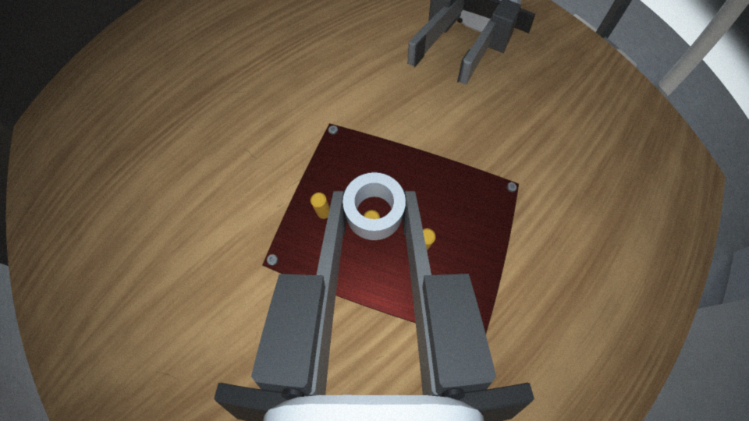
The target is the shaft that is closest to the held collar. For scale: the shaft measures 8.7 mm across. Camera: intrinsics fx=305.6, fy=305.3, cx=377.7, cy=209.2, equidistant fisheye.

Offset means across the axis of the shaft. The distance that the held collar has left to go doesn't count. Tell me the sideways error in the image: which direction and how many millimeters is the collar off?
Right, 1.5 mm
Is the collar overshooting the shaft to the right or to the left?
right
